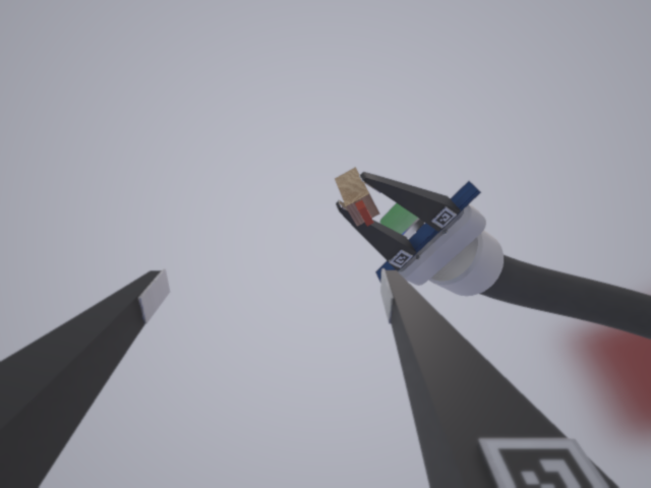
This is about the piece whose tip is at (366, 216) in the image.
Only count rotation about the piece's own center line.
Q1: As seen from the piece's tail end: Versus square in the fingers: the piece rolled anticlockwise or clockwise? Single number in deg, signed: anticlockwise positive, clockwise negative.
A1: +24.2
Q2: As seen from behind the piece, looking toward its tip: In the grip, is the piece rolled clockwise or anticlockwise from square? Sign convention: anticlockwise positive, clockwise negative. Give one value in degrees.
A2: +24.2
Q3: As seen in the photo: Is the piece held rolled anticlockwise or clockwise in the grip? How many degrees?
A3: clockwise, 24.2°
